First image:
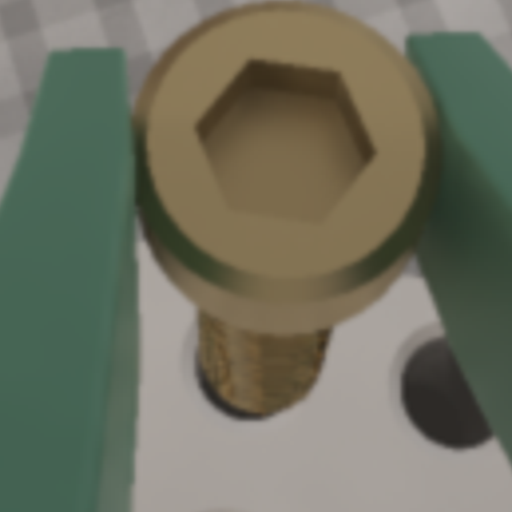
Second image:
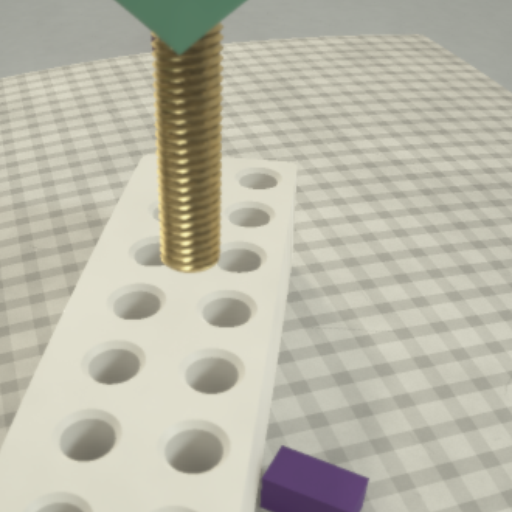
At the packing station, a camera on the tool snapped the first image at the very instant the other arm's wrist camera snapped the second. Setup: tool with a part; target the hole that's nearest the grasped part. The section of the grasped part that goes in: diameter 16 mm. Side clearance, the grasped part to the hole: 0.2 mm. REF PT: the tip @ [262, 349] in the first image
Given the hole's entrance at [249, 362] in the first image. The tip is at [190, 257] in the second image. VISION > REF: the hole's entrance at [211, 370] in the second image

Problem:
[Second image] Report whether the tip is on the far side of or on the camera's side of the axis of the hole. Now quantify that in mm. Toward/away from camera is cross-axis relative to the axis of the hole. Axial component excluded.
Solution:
0 mm
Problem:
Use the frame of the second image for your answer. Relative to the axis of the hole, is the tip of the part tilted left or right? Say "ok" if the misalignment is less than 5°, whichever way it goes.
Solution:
ok
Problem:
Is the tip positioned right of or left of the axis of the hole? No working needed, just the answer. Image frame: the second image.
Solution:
left
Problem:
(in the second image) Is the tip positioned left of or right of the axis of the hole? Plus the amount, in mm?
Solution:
left, 5 mm
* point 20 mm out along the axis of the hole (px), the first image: [252, 339]
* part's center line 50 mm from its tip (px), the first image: [272, 255]
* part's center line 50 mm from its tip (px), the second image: [188, 81]
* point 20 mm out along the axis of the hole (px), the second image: [210, 319]
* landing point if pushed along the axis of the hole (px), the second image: [196, 371]
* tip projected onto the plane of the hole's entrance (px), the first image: [252, 394]
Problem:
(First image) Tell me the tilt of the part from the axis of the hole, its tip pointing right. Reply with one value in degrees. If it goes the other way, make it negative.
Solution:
1
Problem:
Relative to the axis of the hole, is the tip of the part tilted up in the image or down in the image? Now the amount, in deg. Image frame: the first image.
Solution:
down, 1°
